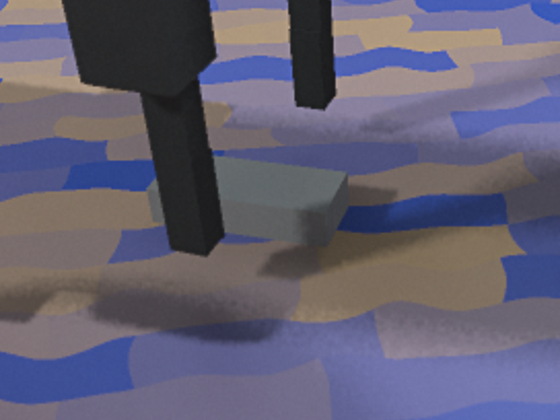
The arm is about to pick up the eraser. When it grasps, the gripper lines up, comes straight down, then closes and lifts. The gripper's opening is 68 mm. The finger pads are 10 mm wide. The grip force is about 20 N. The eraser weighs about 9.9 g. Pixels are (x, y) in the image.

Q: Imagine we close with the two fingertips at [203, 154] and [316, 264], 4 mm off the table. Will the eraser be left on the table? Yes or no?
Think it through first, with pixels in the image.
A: Way in: clear.
The fingers overlap it by 7 mm from their tips.
Width at the pads: 41 mm
Once gripped, the pads press on it about 5° from head-on.
Weight: about 9.9 g
Center of mass: [249, 197], 1 mm horizontally from the middle of where it's gripped
The pads can hold that.
Answer: No
